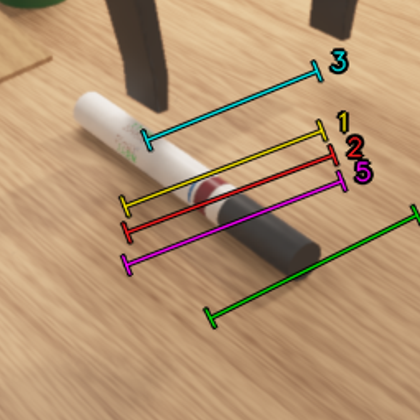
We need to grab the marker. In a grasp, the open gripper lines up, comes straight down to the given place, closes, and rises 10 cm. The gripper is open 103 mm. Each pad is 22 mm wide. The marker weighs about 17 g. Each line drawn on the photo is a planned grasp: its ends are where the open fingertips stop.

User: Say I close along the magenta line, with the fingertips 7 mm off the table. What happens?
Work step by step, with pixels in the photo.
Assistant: Open fingertips: (126, 265) and (341, 181)
Way in: clear.
The fingers overlap it by 9 mm from their tips.
Width at the pads: 15 mm
Once gripped, the pads press on it head-on.
Weight: about 17 g
Center of mass: (185, 177), 33 mm horizontally from the middle of where it's gripped
The pads can hold that.
Answer: It's held firmly, and lifts cleanly.
